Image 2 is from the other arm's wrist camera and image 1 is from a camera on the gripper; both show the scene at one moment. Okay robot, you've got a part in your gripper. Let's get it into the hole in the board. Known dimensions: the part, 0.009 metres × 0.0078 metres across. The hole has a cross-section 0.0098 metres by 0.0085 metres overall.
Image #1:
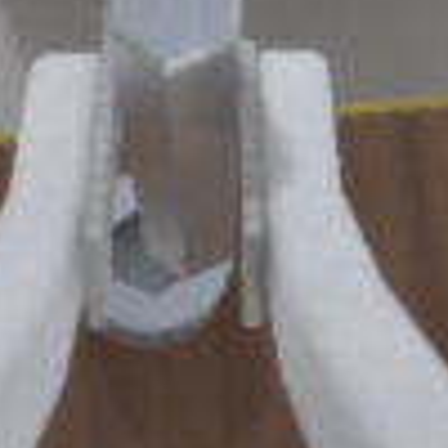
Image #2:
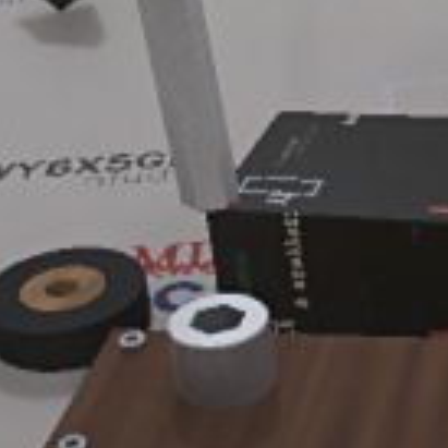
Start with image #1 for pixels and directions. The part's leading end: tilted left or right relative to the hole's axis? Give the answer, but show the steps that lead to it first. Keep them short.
Leading end at (191, 231)
50 mm back along its center line: (181, 103)
If it were straight, that would be at (220, 102)
The difference has a component of 39.4 px left
At about 14.36 px/mm, that's 39.4 / 14.36 = 2.7 mm
Its tail end leans asin(2.7 / 50) = 3° that way, so its leading end points right
So: right
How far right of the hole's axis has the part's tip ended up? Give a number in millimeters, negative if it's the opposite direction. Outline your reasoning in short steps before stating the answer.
Leading end at (191, 231), hole at (151, 249)
Gap along the axis ≈ 23.0 mm
Pushed straight in, it lands at (182, 272)
Its miss has a component of 30.9 px right
Scale that way ≈ 9.84 px/mm
Offset = 30.9 / 9.84 = 3.1 mm
So: 3.1
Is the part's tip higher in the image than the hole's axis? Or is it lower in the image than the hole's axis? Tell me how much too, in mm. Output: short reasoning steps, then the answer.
Leading end at (191, 231), hole at (151, 249)
Gap along the axis ≈ 23.0 mm
Pushed straight in, it lands at (182, 272)
Its miss has a component of 22.8 px down in the image
Scale that way ≈ 9.94 px/mm
Offset = 22.8 / 9.94 = 2.3 mm
So: 2.3 mm lower
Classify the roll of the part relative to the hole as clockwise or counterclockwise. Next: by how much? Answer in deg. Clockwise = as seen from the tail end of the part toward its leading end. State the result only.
10° clockwise
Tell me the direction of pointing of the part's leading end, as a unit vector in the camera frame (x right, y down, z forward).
[-0.02, 0.37, 0.93]
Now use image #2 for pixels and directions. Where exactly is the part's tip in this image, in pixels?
(211, 201)
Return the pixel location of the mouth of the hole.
(217, 319)
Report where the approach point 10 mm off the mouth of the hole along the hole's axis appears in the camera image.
(209, 265)
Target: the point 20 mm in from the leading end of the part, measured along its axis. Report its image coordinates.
(185, 79)
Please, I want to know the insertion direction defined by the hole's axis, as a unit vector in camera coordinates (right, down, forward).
[0.09, 0.85, 0.51]
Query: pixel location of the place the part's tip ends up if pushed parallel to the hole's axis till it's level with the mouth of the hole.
(230, 328)
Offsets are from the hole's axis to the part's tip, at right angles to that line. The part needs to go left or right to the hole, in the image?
Left
